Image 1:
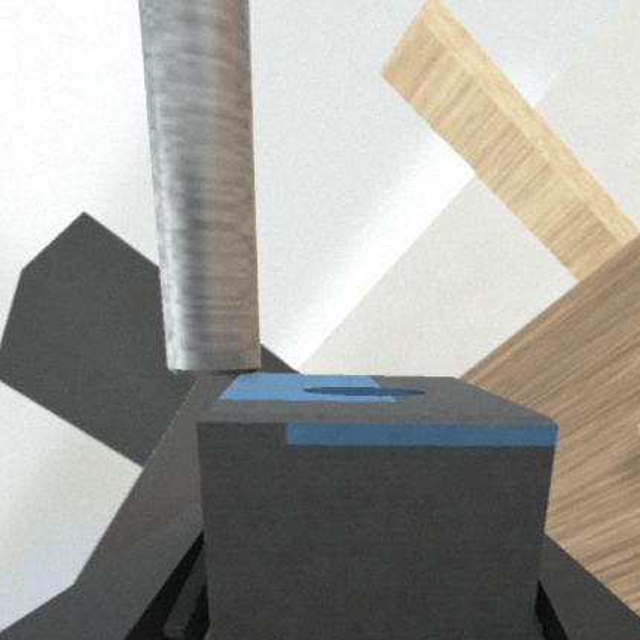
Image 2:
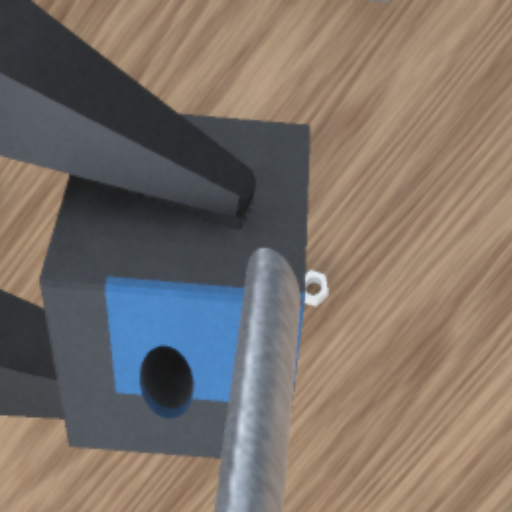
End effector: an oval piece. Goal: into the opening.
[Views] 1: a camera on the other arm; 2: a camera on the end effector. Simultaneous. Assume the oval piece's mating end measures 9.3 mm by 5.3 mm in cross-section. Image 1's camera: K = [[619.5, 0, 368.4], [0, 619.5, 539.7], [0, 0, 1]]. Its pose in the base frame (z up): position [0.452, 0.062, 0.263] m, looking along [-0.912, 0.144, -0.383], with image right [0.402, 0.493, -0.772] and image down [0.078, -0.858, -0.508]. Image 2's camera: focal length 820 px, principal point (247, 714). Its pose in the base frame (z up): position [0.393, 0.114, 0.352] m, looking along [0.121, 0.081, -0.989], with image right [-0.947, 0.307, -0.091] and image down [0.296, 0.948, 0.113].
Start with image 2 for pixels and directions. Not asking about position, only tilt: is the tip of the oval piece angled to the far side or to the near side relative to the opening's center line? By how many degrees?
0.3 degrees to the near side
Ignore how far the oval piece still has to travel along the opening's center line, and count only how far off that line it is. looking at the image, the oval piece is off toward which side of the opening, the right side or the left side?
the right side
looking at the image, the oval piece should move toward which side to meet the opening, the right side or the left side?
the left side
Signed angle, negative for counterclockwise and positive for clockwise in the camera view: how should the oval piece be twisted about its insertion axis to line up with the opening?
21.5°
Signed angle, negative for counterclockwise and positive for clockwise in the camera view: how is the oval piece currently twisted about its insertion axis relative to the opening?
-21.5°
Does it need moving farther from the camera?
Yes.
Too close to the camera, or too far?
Too close.
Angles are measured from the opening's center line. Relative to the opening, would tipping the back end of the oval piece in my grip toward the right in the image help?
Yes
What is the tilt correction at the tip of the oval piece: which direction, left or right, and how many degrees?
Left, 1.6°
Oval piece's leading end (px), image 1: (215, 372)
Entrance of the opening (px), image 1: (364, 391)
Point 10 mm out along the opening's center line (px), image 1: (367, 263)
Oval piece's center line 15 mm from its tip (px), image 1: (206, 205)
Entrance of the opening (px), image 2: (166, 383)
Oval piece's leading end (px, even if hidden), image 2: (274, 286)
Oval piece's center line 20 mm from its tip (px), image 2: (260, 414)
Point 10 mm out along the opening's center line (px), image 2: (158, 441)
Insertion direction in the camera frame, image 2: [0.05, -0.87, 0.49]
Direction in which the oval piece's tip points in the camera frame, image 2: [0.08, -0.87, 0.49]
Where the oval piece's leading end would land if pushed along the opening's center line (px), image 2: (274, 285)
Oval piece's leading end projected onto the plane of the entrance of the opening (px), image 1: (216, 375)
